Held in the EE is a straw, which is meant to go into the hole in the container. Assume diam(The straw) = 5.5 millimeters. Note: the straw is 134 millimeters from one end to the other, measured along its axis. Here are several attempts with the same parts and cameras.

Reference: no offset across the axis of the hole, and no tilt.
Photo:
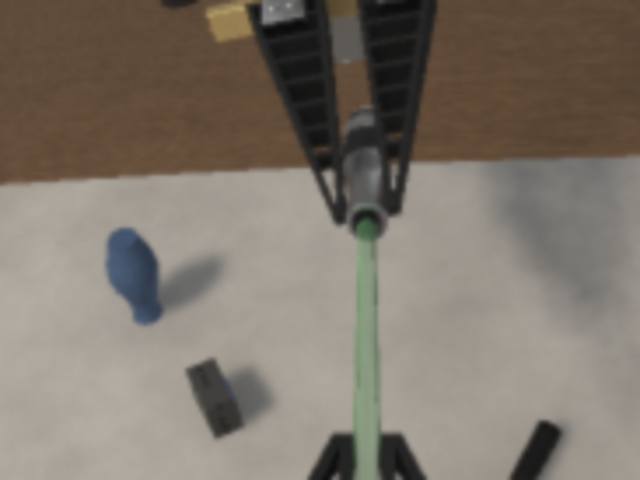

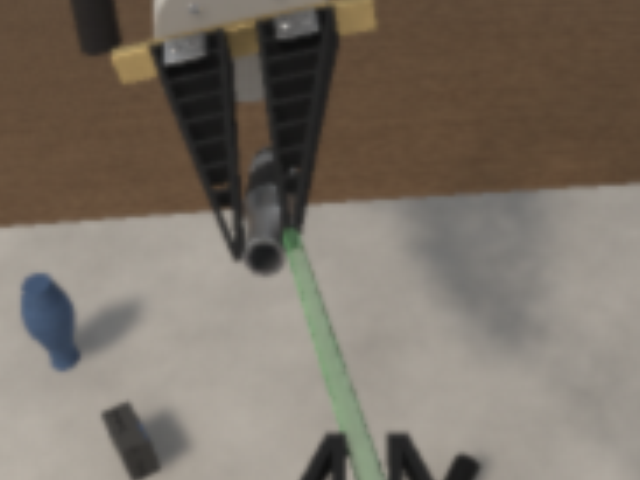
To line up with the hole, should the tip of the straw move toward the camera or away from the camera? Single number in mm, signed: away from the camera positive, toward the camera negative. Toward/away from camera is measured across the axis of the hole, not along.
+8
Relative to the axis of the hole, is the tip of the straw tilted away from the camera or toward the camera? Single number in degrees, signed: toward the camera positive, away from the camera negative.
+1
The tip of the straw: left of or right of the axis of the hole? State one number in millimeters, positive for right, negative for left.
+8
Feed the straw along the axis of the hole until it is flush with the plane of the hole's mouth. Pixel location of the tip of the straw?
x=291, y=234
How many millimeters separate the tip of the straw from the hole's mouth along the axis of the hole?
Can't tell exactly from this far: probably 0 to 14 mm. A closer look would help.

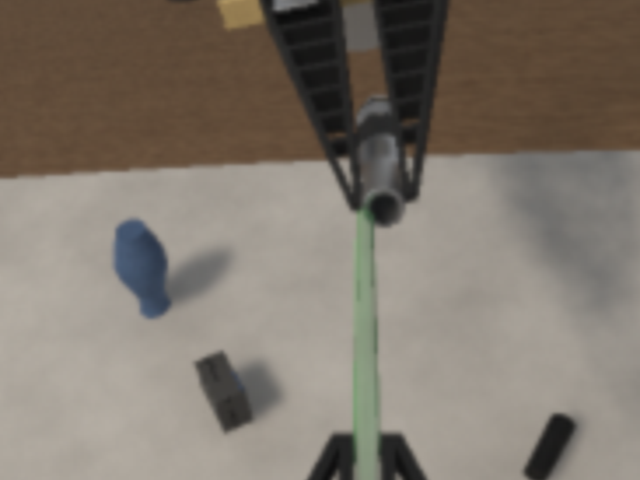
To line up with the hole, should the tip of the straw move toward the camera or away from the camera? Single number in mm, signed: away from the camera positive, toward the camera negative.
-2
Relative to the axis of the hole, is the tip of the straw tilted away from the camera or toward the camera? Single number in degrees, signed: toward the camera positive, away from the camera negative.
+2
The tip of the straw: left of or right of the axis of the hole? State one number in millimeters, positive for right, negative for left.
-6
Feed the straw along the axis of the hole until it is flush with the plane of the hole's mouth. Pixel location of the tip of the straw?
x=364, y=215
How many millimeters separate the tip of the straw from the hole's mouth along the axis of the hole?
Can't tell exactly from this far: probably 0 to 14 mm. A closer look would help.
